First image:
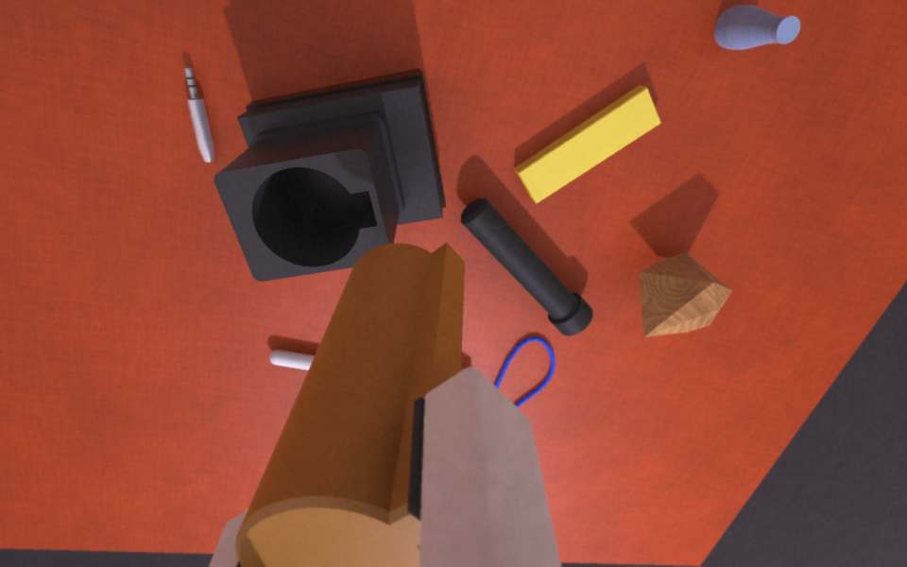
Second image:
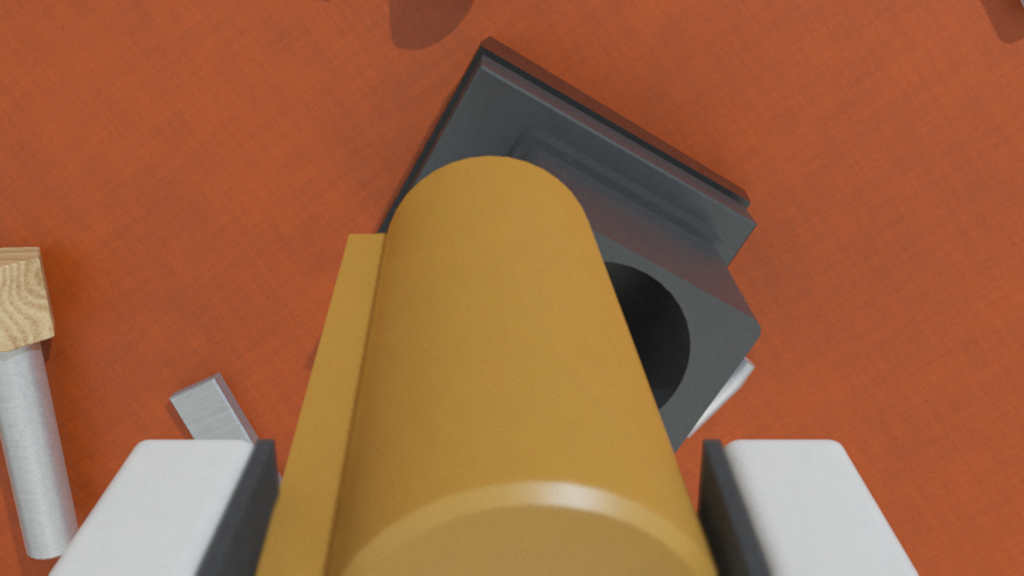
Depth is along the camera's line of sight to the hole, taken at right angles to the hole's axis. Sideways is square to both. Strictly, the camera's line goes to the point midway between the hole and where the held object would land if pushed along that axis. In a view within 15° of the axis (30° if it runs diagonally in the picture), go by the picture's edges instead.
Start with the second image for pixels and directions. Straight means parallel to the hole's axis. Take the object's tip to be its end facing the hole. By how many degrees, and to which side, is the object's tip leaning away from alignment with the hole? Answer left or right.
3 degrees, left
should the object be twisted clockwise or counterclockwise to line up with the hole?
clockwise
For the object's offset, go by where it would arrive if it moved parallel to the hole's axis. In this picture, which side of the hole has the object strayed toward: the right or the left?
It has strayed toward the left.
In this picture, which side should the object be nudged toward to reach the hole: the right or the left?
It should be nudged toward the right.
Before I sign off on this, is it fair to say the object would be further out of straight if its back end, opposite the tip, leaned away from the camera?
Yes
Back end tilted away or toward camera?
away
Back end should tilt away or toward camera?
toward
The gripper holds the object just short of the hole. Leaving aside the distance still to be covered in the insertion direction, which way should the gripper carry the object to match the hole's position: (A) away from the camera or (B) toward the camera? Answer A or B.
A
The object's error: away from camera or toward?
Toward the camera.
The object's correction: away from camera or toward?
Away from the camera.
